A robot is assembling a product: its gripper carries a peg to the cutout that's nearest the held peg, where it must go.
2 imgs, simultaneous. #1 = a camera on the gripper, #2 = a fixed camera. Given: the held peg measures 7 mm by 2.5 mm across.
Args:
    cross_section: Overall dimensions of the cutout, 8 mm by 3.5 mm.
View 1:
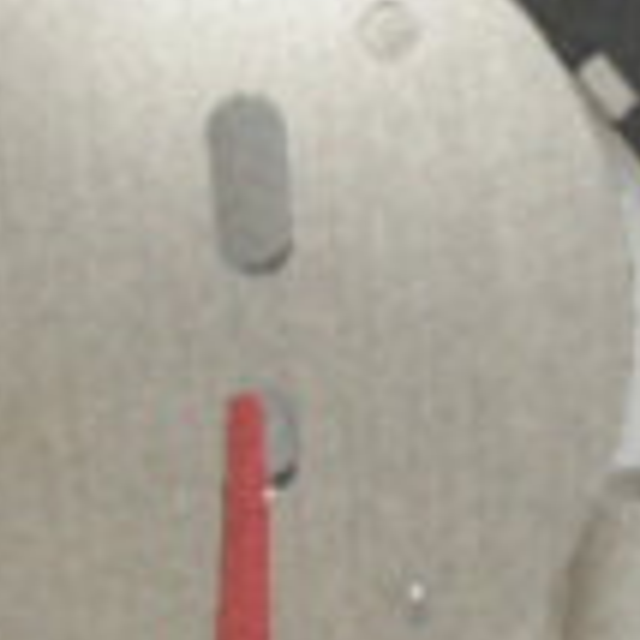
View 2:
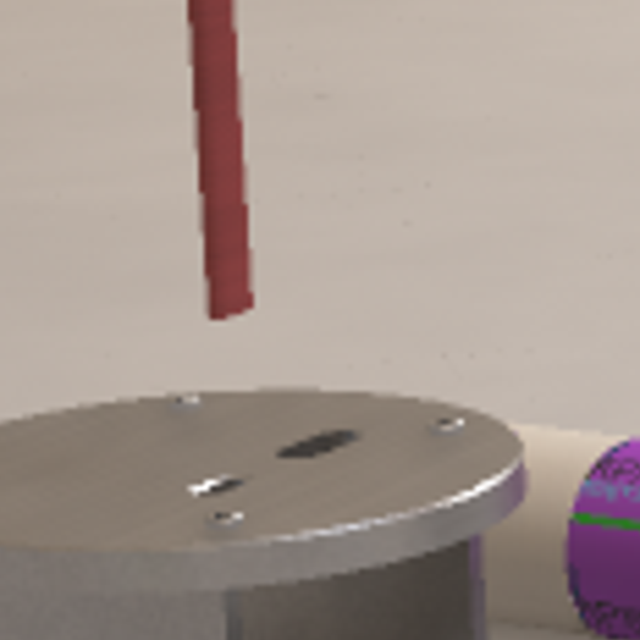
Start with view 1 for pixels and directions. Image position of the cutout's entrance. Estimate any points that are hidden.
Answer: [270, 444]
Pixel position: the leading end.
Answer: [246, 442]
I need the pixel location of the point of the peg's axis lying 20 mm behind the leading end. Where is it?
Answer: [245, 539]
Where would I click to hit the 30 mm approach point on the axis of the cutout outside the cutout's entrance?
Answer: [273, 578]
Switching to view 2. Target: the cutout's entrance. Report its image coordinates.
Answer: [220, 485]
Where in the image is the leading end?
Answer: [230, 312]
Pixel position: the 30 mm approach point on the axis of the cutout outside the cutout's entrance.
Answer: [203, 229]
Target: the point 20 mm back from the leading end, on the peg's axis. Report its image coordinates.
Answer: [219, 142]
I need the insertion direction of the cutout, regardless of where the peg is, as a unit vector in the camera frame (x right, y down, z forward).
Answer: [0.02, 0.98, 0.20]
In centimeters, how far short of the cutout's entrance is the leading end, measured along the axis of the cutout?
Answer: 1.89 cm
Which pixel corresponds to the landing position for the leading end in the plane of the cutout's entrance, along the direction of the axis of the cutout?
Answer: [241, 472]
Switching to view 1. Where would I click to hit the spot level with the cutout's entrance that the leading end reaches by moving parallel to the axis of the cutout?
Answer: [247, 370]
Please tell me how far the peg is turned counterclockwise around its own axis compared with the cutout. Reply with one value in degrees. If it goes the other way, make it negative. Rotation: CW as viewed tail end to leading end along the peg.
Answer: 0
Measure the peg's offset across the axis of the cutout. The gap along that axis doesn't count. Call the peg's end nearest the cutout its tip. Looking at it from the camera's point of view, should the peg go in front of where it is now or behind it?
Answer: behind
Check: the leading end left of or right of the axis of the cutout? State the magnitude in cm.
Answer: 0.17 cm left
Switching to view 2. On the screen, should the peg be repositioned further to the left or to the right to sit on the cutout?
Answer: It should be repositioned further to the left.
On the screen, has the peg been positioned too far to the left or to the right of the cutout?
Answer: It has been positioned too far to the right.
